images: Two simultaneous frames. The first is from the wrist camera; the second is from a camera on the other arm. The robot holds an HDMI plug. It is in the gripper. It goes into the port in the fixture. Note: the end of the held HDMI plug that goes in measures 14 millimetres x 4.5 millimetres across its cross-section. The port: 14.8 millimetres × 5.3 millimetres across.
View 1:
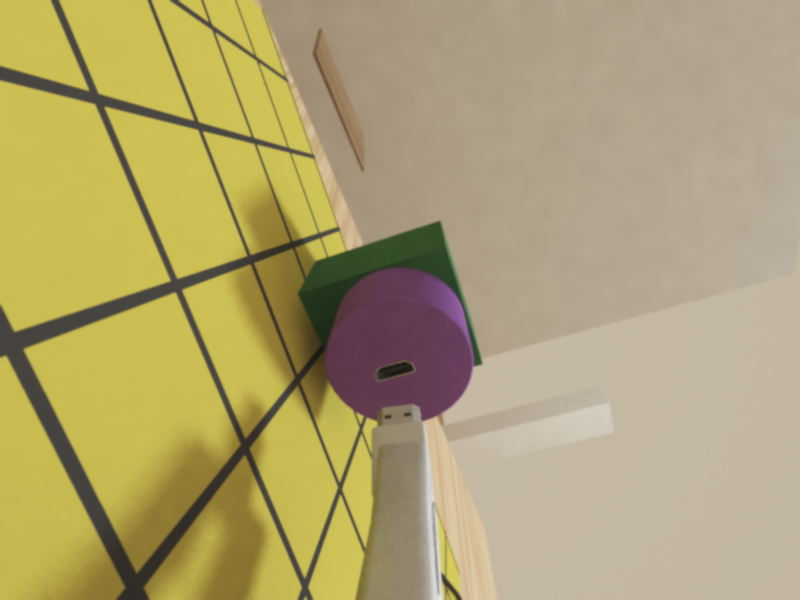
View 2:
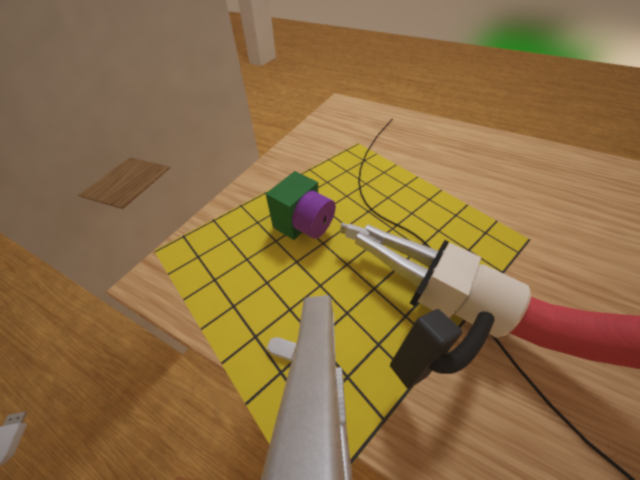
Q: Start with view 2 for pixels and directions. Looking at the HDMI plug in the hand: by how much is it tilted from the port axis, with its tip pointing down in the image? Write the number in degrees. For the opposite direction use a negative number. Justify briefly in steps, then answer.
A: Tip at [340, 228]
20 mm back along its center line: [355, 233]
If it were straight, that would be at [353, 235]
The difference has a component of 2.7 px up in the image
At about 0.8 px/mm, that's 2.7 / 0.8 = 3.4 mm
Its rear end leans asin(3.4 / 20) = 10° that way, so its tip points down in the image
Answer: 10

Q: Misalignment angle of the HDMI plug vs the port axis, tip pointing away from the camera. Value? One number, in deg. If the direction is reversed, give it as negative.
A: -7

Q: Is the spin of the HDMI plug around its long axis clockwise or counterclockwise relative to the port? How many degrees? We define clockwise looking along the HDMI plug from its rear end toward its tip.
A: Clockwise, 11 deg
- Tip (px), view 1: [398, 409]
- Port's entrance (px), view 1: [394, 370]
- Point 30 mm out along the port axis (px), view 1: [390, 422]
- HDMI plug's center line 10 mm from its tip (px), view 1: [399, 434]
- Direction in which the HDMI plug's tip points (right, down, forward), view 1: [-0.05, -0.59, 0.81]
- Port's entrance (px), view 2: [324, 220]
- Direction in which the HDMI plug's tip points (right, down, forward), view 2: [-0.91, -0.32, 0.26]
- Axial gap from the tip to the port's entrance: 25.6 mm
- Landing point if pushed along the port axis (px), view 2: [324, 219]
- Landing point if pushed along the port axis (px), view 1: [400, 367]
